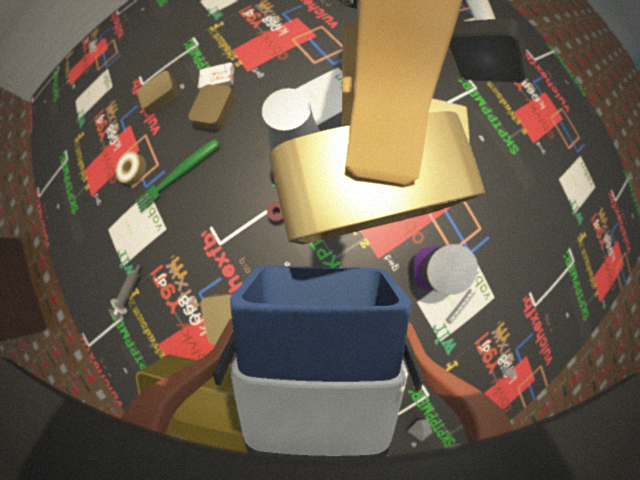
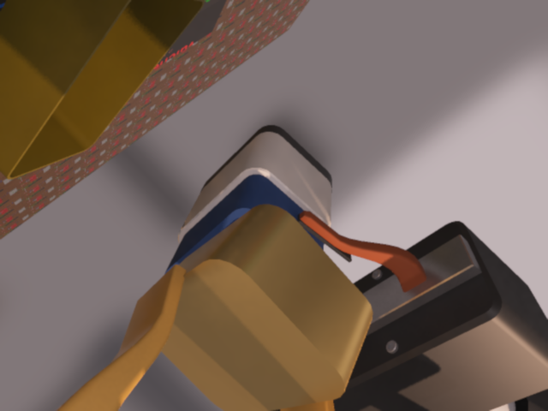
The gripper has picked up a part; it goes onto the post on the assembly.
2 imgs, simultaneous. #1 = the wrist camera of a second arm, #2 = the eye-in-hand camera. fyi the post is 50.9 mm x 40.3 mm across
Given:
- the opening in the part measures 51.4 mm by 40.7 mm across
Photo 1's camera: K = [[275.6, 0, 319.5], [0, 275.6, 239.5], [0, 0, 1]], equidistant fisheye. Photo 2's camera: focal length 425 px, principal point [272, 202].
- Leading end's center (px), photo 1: [383, 222]
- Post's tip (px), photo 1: [321, 283]
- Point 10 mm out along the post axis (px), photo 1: [321, 253]
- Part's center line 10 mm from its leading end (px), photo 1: [374, 191]
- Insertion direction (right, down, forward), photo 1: [-0.02, 0.98, 0.17]
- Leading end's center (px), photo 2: [266, 289]
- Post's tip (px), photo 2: [240, 276]
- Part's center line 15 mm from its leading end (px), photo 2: [242, 325]
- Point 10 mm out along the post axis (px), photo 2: [234, 295]
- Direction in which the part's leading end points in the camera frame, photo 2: [0.45, -0.52, 0.73]
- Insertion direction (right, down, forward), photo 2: [0.13, -0.53, 0.84]
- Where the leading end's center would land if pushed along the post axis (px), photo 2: [275, 248]
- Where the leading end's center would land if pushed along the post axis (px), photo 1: [379, 284]
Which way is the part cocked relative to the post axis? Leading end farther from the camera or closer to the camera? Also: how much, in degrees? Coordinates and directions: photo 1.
11° closer
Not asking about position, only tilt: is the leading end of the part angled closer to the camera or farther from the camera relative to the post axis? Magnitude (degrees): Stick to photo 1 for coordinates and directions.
11° closer
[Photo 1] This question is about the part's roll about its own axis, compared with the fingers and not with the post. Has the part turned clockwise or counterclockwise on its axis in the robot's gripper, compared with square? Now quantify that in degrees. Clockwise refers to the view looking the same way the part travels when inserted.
3° counterclockwise
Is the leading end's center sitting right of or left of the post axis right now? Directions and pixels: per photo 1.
Right
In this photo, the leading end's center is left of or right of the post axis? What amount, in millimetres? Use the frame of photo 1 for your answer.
19 mm right
